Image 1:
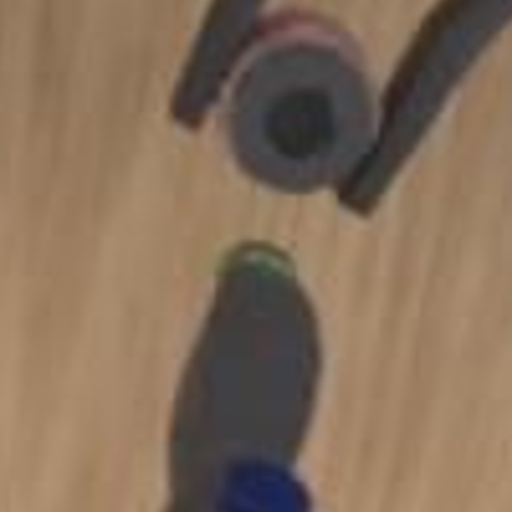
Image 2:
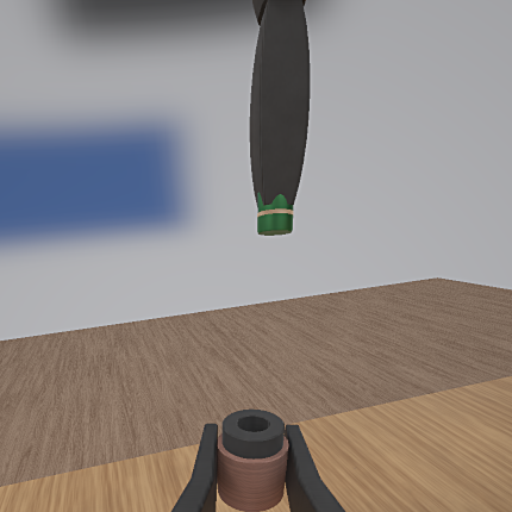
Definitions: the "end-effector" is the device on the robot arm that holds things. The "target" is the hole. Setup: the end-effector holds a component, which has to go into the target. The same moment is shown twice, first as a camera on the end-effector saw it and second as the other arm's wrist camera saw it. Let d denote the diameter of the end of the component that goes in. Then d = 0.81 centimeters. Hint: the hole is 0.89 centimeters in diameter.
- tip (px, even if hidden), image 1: (255, 276)
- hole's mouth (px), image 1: (301, 124)
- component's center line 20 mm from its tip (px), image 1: (245, 380)
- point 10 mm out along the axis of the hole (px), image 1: (306, 141)
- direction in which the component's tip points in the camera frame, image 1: [0.15, -0.60, 0.79]
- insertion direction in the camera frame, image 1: [0.08, -0.45, 0.89]
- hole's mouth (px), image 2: (253, 423)
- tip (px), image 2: (274, 233)
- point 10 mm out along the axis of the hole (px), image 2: (254, 390)
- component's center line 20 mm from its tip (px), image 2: (277, 127)
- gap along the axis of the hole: 46.5 mm
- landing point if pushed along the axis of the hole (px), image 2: (264, 410)
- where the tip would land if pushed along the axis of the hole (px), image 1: (244, 166)

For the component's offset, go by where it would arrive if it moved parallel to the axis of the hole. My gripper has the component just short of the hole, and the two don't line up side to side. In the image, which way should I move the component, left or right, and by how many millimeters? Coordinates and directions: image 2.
Left, 3.0 mm

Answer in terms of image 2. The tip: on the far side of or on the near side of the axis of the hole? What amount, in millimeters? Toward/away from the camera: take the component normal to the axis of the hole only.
7.9 mm to the far side

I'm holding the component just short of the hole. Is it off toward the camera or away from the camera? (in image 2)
It's off away from the camera.

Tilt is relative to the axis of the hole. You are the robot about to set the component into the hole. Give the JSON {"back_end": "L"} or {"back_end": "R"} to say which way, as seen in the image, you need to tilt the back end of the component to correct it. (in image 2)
{"back_end": "R"}

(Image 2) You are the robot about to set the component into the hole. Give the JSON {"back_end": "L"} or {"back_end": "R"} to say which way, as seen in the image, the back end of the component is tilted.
{"back_end": "L"}

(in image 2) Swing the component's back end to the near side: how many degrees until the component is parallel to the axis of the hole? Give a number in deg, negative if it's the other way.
+10.7

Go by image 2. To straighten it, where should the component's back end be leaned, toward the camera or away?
It should be leaned toward the camera.

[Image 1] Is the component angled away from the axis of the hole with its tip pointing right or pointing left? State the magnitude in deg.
3.8° right

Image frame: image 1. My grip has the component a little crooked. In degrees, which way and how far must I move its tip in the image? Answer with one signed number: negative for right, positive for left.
3.8°
